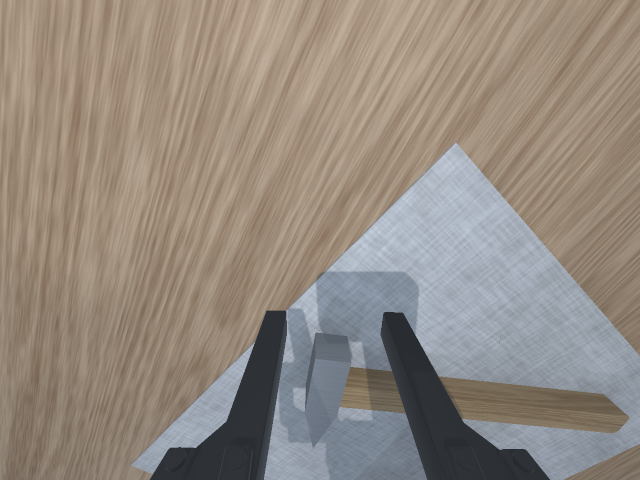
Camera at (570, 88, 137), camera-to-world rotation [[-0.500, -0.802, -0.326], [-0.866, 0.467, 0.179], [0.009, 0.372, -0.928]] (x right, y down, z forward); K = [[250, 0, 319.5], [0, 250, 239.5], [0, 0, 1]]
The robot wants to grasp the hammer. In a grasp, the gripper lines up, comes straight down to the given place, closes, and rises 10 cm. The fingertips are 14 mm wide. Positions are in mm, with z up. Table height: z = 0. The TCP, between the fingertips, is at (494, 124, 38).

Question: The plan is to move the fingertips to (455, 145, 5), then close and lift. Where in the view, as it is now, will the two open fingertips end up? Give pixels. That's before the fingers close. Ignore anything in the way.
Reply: (296, 341) and (365, 342)

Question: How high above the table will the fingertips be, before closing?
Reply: 5 mm

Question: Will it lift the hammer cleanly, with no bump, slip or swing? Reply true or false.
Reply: true

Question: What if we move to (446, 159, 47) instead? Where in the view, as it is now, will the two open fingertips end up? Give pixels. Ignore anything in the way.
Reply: (277, 420) and (363, 420)

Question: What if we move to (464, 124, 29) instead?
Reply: (317, 347) and (399, 348)

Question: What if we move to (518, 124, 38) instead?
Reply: (258, 286) and (360, 288)

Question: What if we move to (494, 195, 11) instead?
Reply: (197, 339) and (270, 340)

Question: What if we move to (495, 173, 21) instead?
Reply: (218, 334) and (298, 335)

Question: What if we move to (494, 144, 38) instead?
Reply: (252, 339) and (344, 340)
